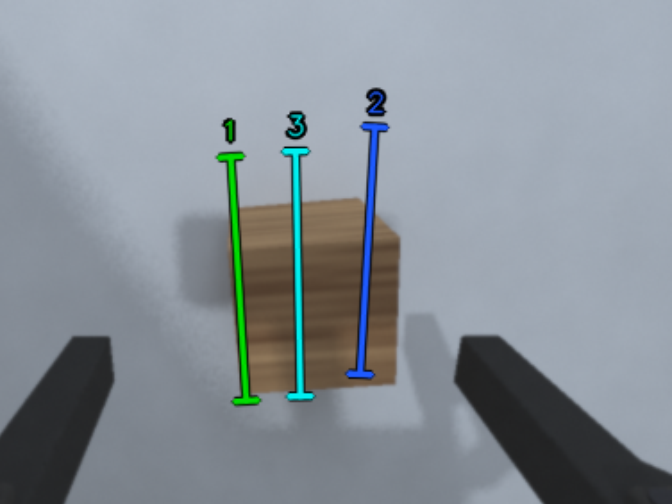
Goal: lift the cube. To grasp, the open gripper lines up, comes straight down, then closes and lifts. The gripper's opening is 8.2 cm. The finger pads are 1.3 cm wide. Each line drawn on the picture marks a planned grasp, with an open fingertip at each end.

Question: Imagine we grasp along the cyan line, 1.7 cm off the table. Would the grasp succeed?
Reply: Yes
